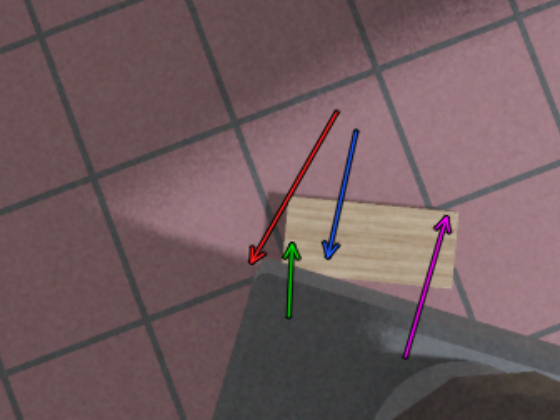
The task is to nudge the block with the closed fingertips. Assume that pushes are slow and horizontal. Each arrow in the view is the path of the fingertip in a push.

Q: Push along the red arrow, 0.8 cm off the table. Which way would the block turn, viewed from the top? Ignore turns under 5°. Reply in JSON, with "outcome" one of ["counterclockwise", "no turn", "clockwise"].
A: {"outcome": "counterclockwise"}
